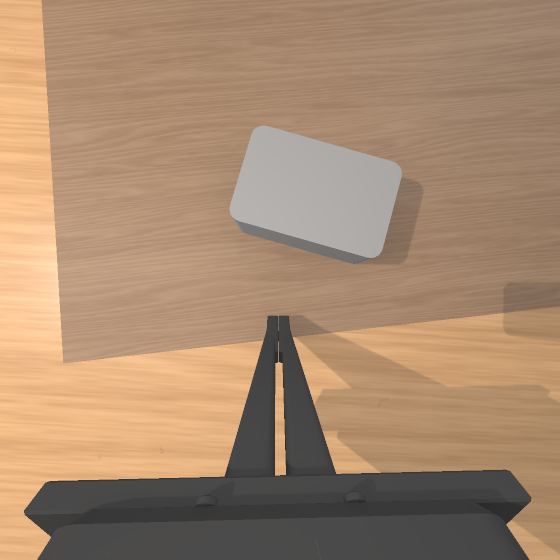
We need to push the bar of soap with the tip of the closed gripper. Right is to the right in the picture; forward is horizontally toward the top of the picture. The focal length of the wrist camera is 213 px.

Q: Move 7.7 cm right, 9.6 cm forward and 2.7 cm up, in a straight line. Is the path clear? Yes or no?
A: No
